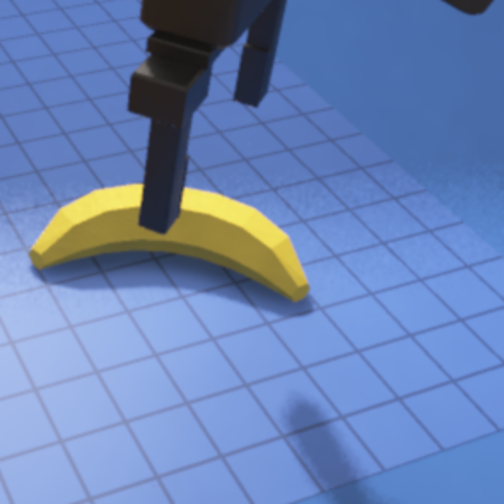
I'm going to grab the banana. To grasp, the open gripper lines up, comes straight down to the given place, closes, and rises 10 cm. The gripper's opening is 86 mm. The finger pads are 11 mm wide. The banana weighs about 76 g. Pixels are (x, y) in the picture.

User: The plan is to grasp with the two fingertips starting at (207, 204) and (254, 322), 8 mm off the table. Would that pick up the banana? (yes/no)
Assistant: yes
